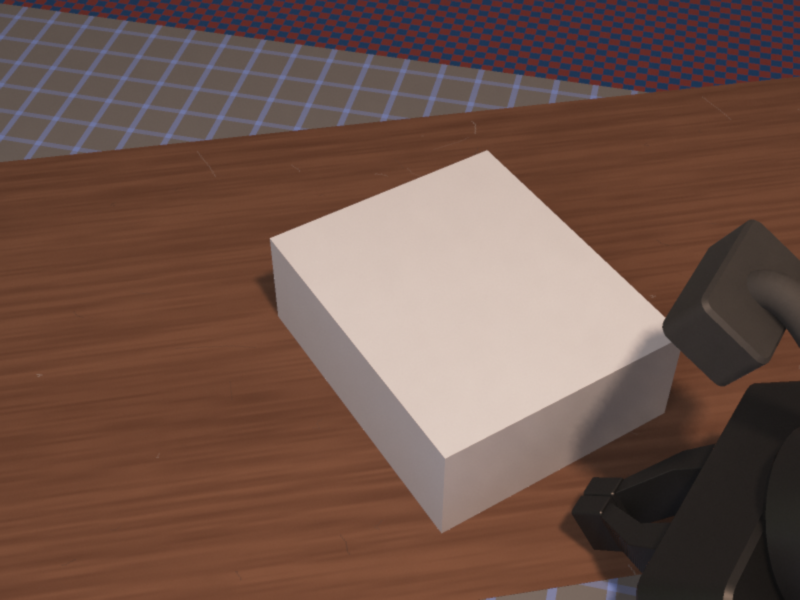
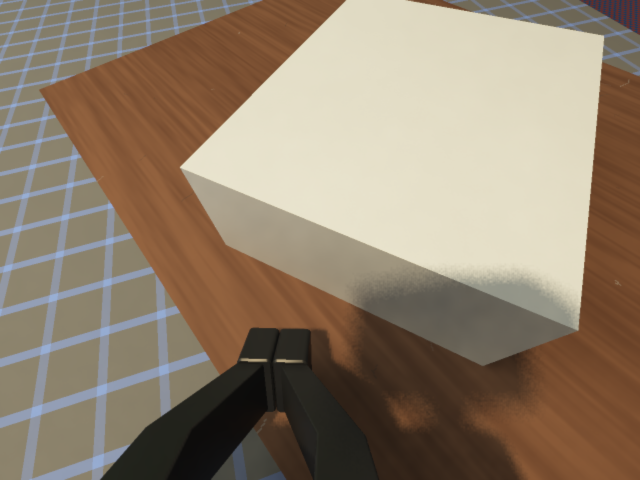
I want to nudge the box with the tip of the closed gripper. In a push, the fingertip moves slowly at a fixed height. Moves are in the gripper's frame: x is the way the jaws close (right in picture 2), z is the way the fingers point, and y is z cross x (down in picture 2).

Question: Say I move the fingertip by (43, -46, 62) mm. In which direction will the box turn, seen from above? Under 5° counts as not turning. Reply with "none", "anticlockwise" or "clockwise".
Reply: none
